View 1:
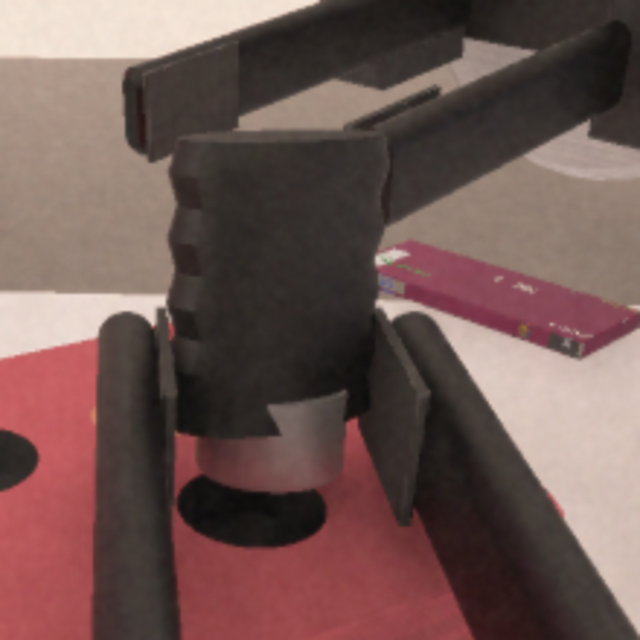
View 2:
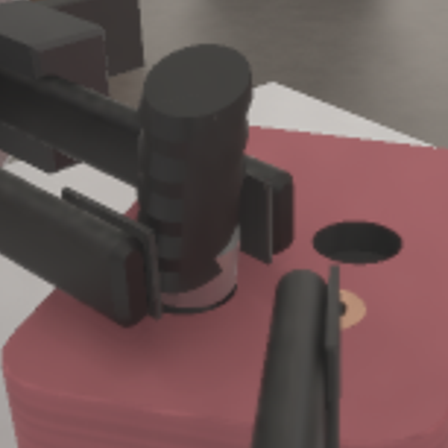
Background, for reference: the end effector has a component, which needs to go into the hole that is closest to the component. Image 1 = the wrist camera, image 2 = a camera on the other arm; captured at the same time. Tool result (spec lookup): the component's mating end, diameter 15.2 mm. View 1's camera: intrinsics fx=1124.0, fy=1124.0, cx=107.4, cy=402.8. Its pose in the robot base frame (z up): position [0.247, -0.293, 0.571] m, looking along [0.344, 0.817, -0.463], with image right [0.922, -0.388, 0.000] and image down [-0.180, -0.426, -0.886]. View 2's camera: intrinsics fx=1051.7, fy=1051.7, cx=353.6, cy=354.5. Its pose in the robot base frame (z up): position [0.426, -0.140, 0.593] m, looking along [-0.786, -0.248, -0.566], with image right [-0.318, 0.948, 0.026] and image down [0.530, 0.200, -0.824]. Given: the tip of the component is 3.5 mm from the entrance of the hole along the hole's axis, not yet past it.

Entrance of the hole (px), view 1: (251, 505)
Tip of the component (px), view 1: (268, 466)
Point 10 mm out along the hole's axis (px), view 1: (257, 420)
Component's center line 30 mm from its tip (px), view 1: (281, 171)
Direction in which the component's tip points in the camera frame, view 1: [0.00, 0.95, 0.30]
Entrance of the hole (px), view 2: (187, 288)
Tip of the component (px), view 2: (186, 278)
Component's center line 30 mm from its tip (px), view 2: (197, 101)
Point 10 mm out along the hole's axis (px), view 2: (182, 231)
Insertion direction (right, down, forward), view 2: [-0.03, 0.82, 0.57]
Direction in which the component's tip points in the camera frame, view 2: [-0.15, 0.75, 0.65]
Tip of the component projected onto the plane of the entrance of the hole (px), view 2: (187, 297)
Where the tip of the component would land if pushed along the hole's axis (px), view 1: (265, 494)
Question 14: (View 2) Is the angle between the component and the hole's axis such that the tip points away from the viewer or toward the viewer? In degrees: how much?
Away, 8 degrees
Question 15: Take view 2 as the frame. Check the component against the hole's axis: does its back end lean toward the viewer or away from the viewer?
Toward
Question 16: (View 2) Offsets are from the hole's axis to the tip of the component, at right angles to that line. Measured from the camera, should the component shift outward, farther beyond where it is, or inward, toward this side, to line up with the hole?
Outward
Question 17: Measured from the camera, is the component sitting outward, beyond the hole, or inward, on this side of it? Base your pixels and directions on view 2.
Inward
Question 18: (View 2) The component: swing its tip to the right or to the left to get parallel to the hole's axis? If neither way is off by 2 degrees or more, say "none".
Right
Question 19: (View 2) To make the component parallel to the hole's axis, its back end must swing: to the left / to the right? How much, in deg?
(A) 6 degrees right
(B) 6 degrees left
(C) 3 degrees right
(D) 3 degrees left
B
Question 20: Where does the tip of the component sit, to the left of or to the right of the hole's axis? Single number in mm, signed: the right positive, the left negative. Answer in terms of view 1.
1.4
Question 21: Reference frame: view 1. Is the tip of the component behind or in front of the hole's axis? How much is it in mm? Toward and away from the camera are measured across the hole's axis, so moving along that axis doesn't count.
Behind, 2.4 mm
